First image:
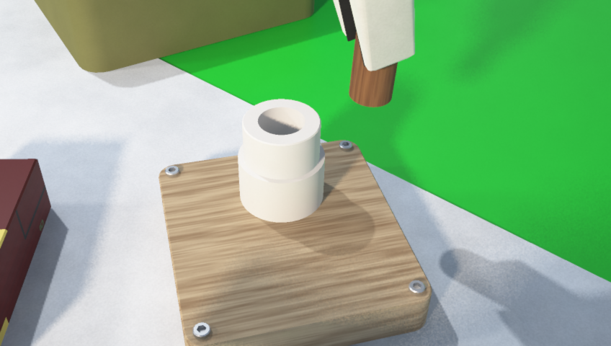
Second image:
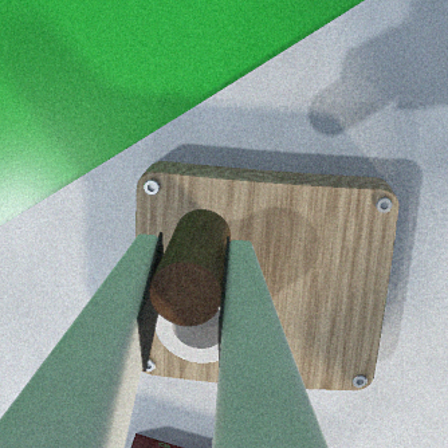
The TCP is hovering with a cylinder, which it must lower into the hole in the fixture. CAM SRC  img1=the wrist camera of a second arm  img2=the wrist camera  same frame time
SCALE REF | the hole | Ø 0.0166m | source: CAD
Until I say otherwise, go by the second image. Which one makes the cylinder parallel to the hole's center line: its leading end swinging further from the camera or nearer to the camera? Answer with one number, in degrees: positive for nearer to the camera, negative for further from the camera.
+2

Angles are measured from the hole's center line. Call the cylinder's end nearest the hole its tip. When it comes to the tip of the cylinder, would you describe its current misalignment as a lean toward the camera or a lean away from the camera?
Away

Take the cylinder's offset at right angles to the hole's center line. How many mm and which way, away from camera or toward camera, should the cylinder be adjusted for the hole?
31 mm away from the camera.

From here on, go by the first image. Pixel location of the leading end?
[370, 94]

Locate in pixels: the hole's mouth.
[281, 120]

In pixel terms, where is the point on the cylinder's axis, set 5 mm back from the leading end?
[372, 82]

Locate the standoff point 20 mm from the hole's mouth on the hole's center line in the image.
[281, 71]

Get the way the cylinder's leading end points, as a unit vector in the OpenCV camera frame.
[-0.06, 0.76, 0.65]

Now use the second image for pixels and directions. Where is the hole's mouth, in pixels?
[199, 325]

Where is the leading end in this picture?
[202, 235]

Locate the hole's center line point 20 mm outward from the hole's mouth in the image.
[190, 359]

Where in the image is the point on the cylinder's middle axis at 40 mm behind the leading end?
[185, 294]

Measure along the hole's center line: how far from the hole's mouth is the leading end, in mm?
6 mm

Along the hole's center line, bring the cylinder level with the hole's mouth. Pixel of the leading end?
[205, 227]

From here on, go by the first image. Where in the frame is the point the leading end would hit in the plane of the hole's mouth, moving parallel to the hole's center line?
[368, 109]

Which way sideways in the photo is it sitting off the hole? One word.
right
